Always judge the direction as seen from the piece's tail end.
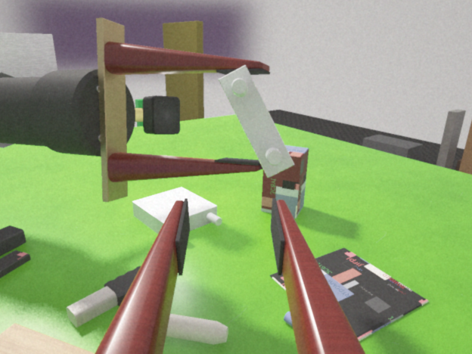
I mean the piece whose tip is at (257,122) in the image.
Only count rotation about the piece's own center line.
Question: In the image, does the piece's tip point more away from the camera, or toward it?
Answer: toward
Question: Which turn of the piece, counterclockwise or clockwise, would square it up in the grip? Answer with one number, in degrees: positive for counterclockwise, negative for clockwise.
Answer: 28.5
